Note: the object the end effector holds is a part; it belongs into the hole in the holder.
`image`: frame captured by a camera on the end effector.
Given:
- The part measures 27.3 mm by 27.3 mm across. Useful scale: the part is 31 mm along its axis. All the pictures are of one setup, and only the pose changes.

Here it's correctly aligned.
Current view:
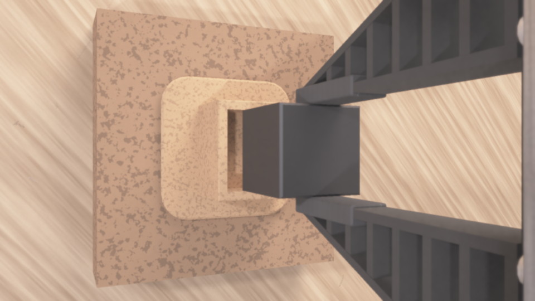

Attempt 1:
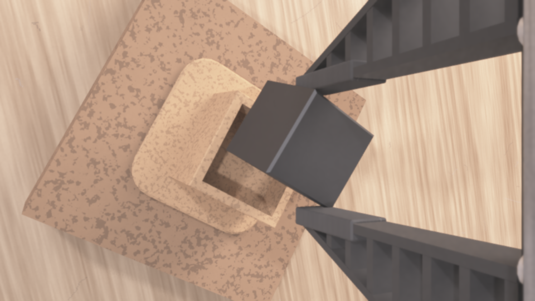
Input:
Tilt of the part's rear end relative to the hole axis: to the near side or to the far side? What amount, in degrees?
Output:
far side, 4°

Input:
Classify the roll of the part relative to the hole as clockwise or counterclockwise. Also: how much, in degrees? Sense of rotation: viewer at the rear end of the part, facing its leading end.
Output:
clockwise, 1°
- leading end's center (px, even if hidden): (275, 134)
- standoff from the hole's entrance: 3.1 mm

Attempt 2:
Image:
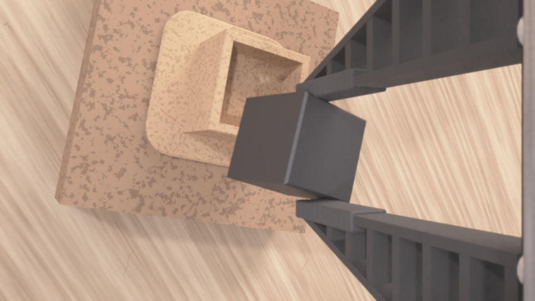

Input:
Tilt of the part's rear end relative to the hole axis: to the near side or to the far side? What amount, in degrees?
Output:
far side, 8°

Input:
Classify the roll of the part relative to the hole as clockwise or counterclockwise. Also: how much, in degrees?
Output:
clockwise, 5°
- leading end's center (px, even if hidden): (266, 148)
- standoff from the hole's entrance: 9.6 mm

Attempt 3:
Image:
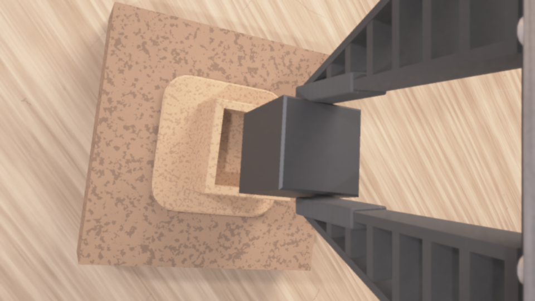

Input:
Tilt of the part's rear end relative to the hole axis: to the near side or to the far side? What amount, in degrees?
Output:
far side, 2°

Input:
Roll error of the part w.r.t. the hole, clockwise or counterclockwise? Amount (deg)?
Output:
counterclockwise, 1°
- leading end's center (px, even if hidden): (276, 157)
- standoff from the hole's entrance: 21.3 mm
